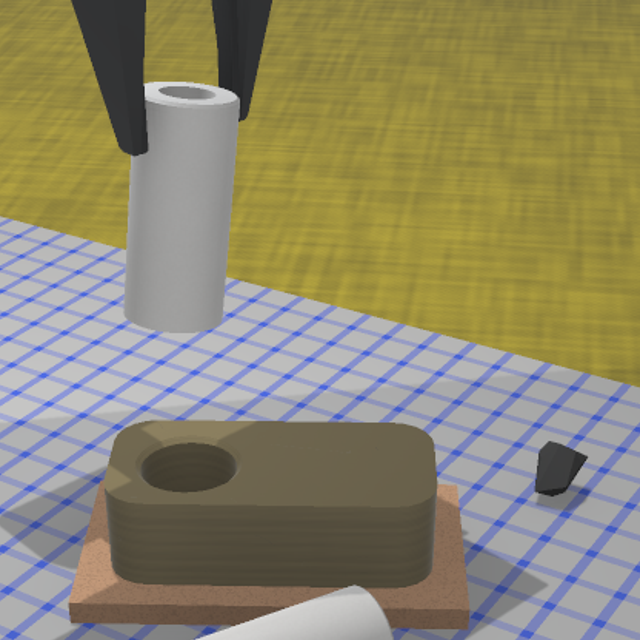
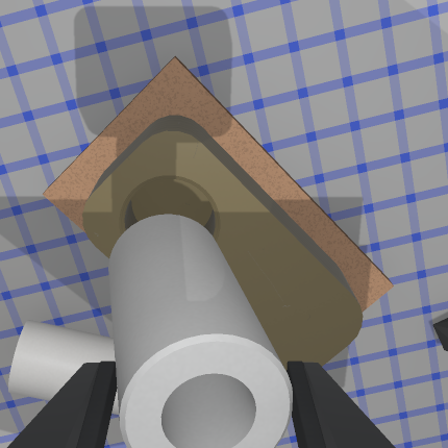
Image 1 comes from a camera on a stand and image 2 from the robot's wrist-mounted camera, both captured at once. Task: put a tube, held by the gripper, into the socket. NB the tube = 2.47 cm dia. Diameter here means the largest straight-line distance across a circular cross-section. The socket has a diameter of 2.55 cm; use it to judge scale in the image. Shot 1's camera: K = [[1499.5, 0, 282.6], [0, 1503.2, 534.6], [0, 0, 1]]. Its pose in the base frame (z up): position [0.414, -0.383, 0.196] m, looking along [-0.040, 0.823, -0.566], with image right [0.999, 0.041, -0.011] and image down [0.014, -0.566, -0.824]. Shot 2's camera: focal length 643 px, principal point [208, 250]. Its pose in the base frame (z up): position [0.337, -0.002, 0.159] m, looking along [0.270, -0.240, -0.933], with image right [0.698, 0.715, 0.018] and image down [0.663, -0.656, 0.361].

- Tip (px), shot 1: [173, 315]
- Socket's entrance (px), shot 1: [188, 463]
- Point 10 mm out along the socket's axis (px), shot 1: [186, 430]
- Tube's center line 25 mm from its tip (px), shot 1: [179, 217]
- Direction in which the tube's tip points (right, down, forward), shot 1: [-0.10, 0.88, 0.47]
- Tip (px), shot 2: [165, 268]
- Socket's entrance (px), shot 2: [169, 224]
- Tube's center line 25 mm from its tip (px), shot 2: [181, 320]
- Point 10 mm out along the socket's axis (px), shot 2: [168, 236]
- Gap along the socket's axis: 41.2 mm
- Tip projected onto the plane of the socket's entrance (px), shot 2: [172, 210]
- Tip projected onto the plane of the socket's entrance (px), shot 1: [181, 456]
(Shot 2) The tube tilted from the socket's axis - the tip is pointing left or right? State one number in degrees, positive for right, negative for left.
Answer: -9
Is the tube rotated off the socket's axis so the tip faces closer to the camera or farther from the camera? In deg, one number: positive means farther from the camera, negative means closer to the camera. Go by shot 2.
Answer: 2
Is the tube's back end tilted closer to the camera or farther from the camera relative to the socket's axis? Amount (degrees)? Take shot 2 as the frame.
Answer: 2° closer
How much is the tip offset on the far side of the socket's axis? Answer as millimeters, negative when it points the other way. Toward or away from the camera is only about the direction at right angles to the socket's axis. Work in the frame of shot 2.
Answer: -4.0
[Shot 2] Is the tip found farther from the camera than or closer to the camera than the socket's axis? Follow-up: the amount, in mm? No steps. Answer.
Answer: 4.0 mm closer
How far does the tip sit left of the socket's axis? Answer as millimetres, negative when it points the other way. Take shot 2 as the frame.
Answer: -0.3
